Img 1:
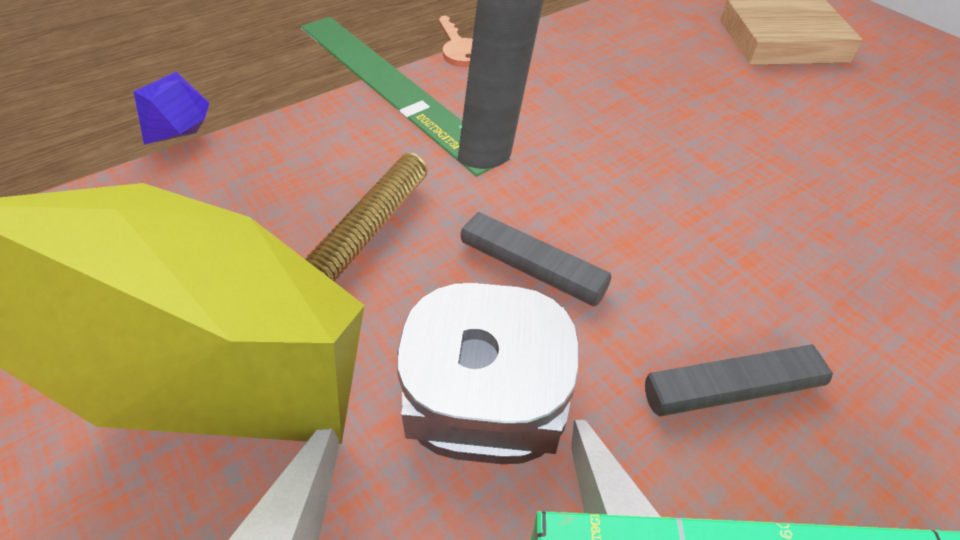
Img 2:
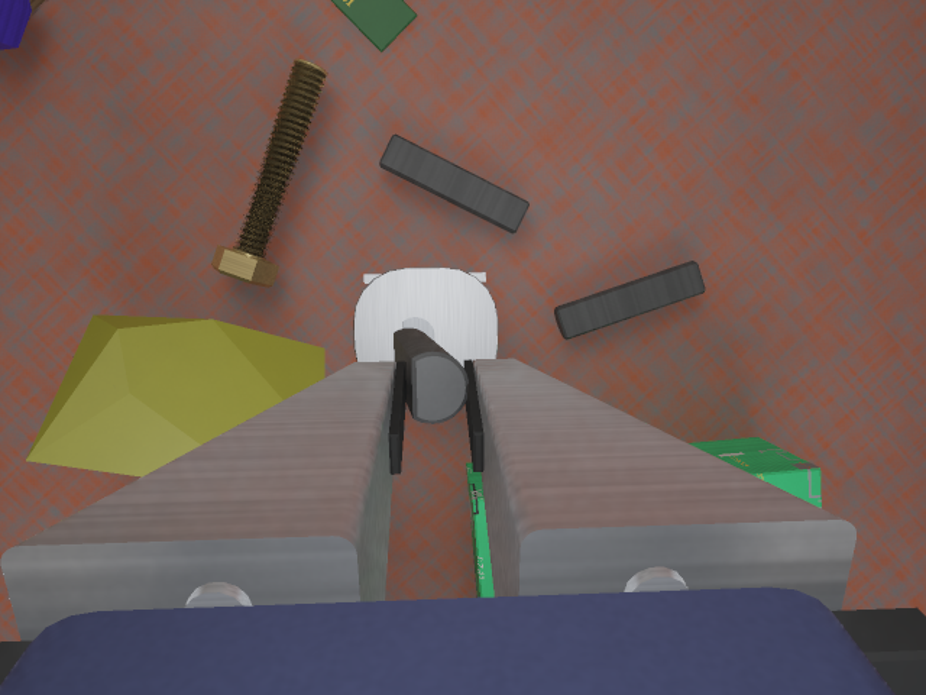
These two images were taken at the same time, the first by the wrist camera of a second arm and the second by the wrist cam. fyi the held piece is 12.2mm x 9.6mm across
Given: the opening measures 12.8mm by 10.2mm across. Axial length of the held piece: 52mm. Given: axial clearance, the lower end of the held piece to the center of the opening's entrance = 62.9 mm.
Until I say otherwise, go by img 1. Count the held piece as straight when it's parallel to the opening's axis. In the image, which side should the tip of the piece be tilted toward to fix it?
Right
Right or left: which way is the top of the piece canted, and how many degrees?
Right, 6 degrees
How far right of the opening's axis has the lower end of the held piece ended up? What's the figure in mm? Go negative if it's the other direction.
0.1
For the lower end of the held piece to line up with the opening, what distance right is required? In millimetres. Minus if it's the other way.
-0.1
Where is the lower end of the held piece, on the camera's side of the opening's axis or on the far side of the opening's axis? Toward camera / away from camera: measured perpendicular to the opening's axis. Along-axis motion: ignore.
Far side
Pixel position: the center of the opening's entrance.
(474, 348)
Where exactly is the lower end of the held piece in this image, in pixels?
(478, 149)
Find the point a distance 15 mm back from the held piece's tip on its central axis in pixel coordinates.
(489, 78)
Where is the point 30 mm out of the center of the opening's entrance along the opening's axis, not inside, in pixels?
(476, 272)
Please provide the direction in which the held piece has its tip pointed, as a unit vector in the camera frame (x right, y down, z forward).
[-0.13, 0.64, 0.76]
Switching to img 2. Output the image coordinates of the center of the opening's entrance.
(415, 337)
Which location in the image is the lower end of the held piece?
(408, 353)
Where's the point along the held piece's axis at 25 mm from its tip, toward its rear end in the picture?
(418, 367)
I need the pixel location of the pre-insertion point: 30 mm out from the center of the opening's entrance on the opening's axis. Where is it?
(412, 345)
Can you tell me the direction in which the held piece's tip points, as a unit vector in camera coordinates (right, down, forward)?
[-0.15, -0.10, 0.98]
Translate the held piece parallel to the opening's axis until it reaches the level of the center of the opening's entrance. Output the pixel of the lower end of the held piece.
(415, 332)
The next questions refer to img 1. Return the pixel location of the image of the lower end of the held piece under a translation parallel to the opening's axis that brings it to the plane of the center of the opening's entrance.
(475, 343)
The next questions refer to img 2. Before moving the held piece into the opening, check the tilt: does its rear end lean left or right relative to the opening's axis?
Right
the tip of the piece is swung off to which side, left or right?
left
